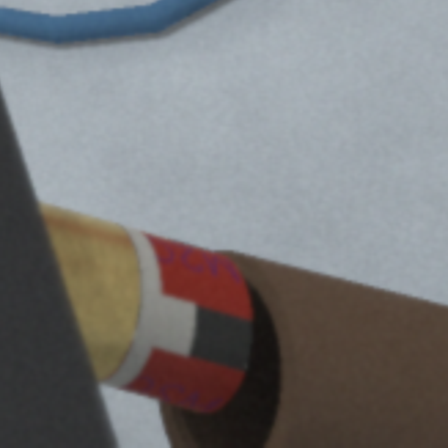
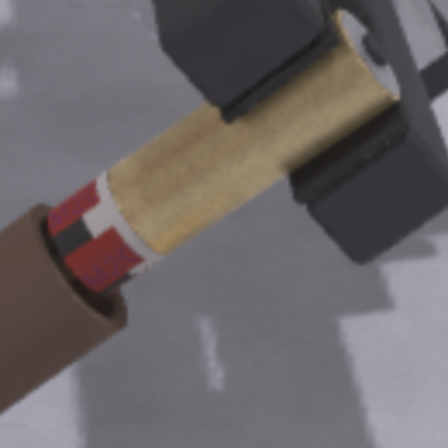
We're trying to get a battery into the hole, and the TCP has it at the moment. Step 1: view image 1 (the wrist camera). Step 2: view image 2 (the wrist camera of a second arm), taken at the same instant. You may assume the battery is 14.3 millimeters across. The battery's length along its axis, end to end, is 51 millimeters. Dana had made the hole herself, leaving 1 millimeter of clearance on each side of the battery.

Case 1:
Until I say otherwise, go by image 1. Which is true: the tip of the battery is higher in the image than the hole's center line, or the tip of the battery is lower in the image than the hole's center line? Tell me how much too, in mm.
higher, 3.0 mm
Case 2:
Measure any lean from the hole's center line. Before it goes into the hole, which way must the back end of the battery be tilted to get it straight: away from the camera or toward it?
The back end must be tilted 2° toward the camera.
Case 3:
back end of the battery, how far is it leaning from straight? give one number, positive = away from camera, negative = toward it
+2°
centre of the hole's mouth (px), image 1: (220,368)
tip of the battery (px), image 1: (209,330)
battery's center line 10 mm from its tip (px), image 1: (109,302)
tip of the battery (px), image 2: (78,252)
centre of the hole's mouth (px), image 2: (80,266)
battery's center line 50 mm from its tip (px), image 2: (371,53)
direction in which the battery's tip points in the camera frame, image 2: [-0.80, 0.50, 0.33]
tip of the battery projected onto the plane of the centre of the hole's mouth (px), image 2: (68,260)
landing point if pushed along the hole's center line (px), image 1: (227,335)
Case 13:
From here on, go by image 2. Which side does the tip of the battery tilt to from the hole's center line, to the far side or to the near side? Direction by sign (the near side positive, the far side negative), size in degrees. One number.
-2
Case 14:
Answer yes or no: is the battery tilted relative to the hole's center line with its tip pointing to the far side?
yes
